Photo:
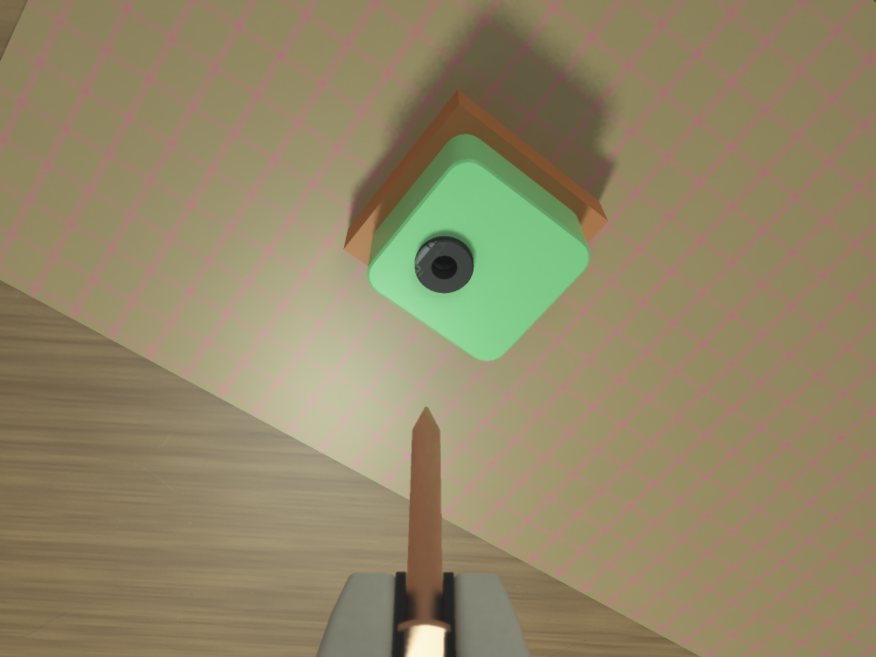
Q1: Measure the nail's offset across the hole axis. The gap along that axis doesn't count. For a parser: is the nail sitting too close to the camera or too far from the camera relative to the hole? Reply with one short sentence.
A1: It is too close to the camera.
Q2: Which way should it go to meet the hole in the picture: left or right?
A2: Right
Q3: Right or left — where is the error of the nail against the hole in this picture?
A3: Left
